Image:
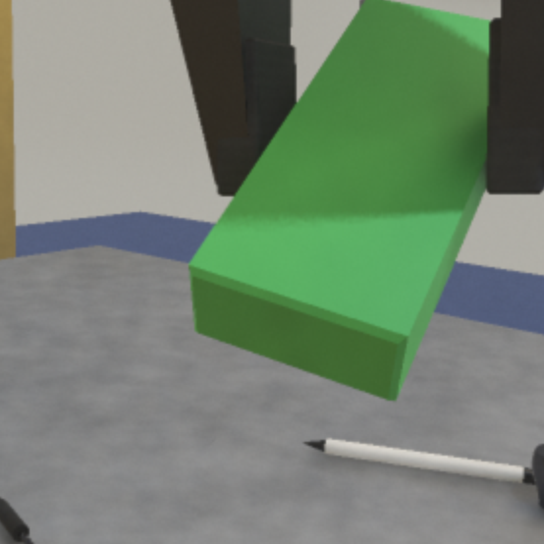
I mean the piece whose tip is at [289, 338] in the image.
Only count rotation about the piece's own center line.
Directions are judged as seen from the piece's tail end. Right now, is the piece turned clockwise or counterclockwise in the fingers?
counterclockwise
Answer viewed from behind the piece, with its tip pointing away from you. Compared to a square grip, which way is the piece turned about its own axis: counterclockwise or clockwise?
counterclockwise
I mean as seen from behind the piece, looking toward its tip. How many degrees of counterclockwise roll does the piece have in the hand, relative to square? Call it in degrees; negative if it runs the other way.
13
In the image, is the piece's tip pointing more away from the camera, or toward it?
toward
